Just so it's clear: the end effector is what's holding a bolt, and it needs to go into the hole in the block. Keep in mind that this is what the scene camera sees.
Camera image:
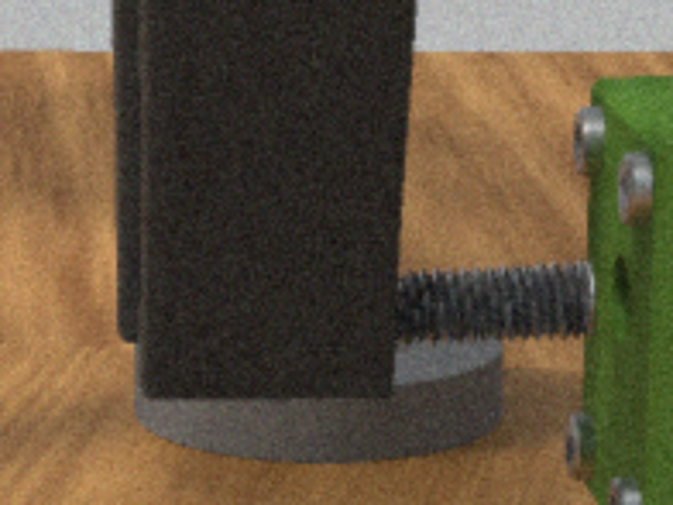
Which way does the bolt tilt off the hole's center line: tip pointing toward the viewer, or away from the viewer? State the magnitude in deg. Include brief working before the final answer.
If it were straight, the bolt would be seen about 79° from end-on
It's seen about 83° from end-on
Its back end leans 83 - 79 = 4° away from the viewer, so its tip points toward the viewer
Final answer: Toward, 4°
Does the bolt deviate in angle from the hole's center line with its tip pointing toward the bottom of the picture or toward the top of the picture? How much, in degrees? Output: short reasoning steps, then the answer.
Tip at [591, 299]
10 mm back along its center line: [490, 304]
If it were straight, that would be at [491, 301]
The difference has a component of 2.9 px toward the bottom of the picture
At about 10.29 px/mm, that's 2.9 / 10.29 = 0.3 mm
Its back end leans asin(0.3 / 10) = 2° that way, so its tip points toward the top of the picture
Final answer: Up, 2°
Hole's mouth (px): [620, 299]
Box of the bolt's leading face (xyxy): [586, 260, 596, 338]
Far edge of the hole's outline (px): [611, 299]
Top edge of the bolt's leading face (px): [589, 260]
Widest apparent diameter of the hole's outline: 91 px
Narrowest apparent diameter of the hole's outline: 18 px
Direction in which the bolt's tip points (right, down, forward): [0.99, -0.06, 0.11]
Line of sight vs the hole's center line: 79°
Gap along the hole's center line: 2.9 mm
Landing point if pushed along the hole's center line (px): [620, 298]
